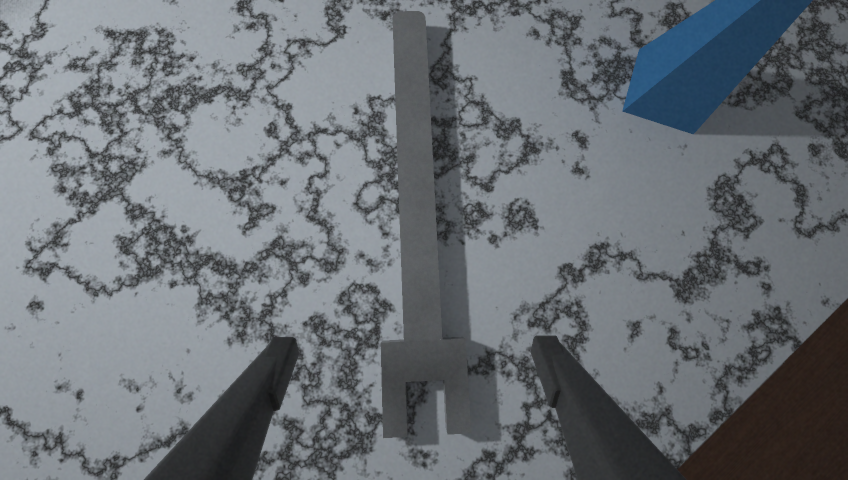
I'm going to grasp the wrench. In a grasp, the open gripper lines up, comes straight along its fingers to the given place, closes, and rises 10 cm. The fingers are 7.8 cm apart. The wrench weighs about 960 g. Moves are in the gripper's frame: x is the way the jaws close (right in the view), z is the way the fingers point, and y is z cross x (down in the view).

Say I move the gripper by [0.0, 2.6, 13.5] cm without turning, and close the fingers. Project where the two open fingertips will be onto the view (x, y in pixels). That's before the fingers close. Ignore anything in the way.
[358, 225] and [473, 225]

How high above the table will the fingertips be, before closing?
1.4 cm

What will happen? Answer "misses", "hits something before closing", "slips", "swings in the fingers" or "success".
success
